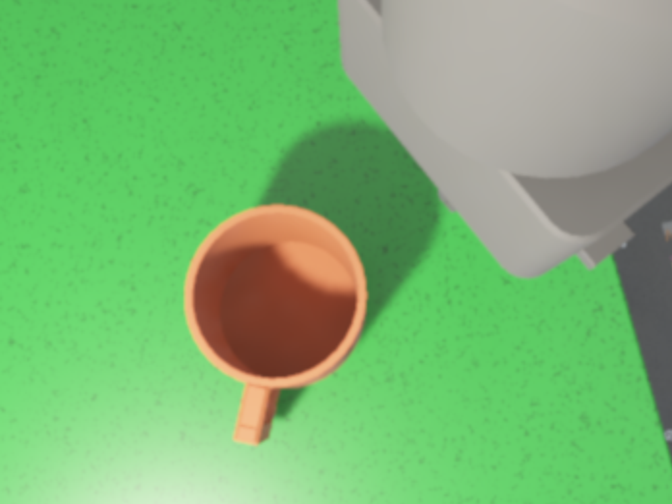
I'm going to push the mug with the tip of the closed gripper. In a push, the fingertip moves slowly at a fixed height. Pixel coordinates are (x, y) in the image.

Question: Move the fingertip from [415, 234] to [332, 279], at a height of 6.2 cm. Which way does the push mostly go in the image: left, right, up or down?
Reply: left

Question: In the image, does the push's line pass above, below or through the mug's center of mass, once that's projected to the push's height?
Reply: Through it

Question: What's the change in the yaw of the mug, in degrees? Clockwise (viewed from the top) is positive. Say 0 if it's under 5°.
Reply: 0
